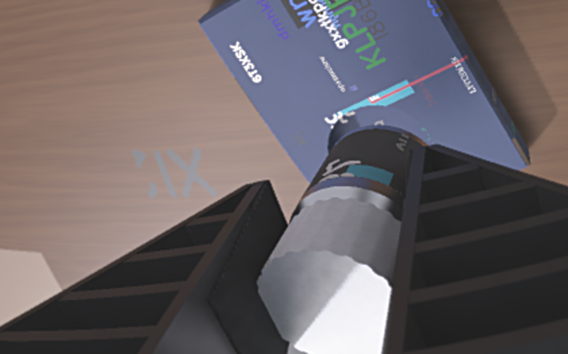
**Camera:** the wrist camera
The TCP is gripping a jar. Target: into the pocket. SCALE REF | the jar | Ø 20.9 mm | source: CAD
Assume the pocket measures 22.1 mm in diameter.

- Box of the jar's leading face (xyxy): [341, 130, 436, 214]
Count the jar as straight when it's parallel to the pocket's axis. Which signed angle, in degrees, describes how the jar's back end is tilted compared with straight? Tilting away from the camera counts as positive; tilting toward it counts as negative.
-2°
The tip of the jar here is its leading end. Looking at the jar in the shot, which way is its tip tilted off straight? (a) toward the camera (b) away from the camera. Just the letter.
b
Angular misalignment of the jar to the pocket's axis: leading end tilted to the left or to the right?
Right
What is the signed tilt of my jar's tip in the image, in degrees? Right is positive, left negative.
6°
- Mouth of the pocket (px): (380, 152)
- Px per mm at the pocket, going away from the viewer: 4.0
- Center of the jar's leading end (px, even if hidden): (388, 174)
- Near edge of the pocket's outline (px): (390, 106)
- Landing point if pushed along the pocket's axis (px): (400, 118)
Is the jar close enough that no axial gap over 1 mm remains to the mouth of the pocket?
No
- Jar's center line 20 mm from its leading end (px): (359, 241)
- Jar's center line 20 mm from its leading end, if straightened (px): (372, 249)
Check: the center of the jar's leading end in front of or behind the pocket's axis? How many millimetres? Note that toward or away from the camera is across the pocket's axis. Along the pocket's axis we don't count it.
9 mm in front
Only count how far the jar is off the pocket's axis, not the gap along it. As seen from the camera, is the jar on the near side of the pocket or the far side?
near
